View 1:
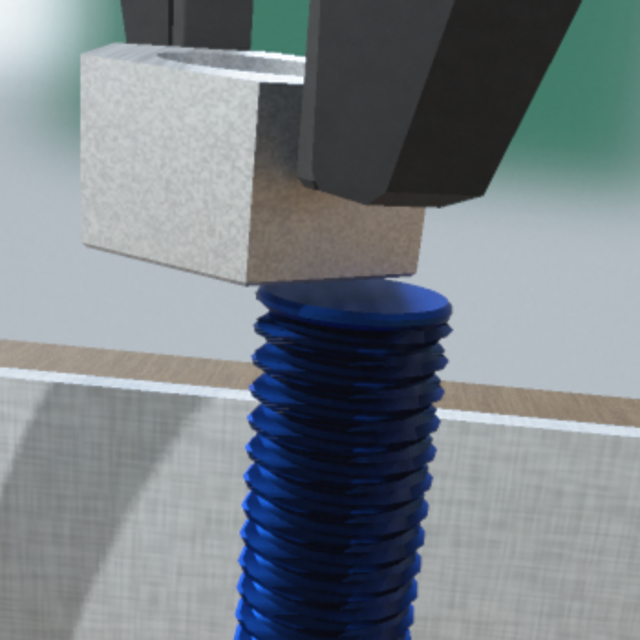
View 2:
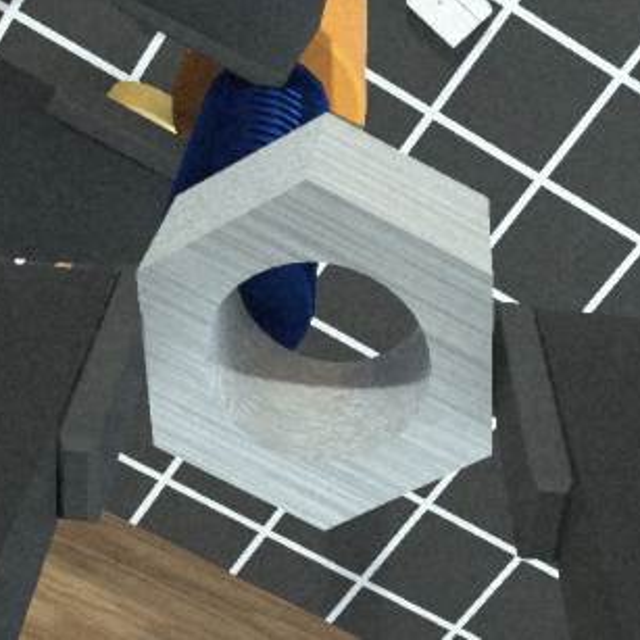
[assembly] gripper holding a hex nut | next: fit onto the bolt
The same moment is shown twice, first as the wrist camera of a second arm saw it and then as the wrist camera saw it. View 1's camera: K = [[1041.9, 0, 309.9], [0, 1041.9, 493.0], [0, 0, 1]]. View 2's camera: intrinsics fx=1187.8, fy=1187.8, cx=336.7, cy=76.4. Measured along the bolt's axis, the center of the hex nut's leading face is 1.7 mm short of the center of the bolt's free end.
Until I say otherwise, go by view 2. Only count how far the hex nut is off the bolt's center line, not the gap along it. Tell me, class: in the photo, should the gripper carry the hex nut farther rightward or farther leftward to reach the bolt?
It should carry it farther leftward.
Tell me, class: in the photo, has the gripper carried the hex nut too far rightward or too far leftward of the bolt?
It has carried it too far rightward.
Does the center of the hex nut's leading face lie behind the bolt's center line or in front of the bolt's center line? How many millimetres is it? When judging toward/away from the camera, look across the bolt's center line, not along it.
4 mm in front
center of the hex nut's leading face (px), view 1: (253, 241)
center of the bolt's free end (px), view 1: (355, 292)
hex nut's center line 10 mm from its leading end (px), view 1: (265, 68)
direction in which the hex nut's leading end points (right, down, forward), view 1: [-0.09, 0.89, 0.44]
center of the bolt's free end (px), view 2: (225, 304)
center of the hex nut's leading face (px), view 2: (334, 275)
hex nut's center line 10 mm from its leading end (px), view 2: (316, 362)
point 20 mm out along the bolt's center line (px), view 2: (179, 515)
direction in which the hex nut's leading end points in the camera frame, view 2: [0.10, -0.32, 0.94]
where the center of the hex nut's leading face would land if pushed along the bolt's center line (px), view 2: (335, 261)
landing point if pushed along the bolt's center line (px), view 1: (252, 269)
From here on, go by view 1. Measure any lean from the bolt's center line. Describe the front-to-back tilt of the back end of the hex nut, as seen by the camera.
Leaning toward the camera
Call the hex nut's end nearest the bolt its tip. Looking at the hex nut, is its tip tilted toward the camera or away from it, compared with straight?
away
